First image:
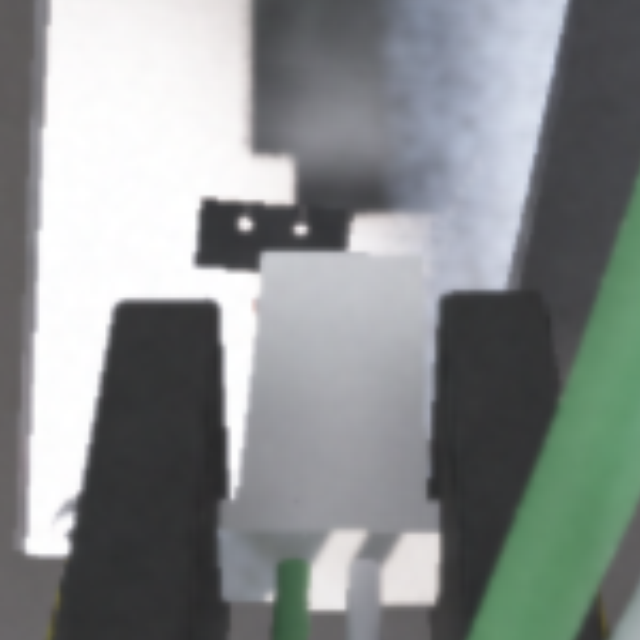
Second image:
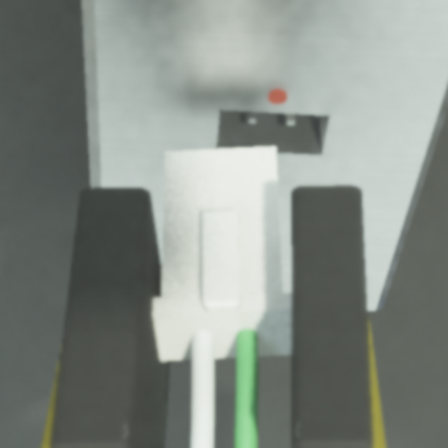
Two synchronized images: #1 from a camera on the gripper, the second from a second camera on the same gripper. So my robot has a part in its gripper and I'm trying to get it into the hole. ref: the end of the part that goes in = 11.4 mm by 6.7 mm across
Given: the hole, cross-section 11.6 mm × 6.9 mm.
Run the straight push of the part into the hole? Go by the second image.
No. Swing the part's back end 8° away from the camera, pivoting on its tip. Turn it 7° clockwise, as seen from its back end. Move the part 5.3 mm right. Then guide it straight in.
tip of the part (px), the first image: (342, 282)
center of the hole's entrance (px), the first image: (272, 239)
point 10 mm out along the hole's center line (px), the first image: (264, 334)
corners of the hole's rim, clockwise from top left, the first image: (198, 195), (354, 209), (343, 282), (191, 269)
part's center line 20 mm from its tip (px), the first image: (330, 540)
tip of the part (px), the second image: (221, 170)
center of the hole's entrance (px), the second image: (272, 133)
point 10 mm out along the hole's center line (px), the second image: (273, 210)
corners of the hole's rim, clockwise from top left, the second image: (219, 109), (330, 115), (321, 155), (215, 150)
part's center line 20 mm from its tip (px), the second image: (224, 320)
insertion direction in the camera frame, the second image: [-0.02, -0.87, 0.49]
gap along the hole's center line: 4.7 mm
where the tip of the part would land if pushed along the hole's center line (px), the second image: (222, 134)
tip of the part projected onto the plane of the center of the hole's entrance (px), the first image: (343, 239)
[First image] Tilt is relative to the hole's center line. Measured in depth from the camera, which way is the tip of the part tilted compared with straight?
Toward the camera
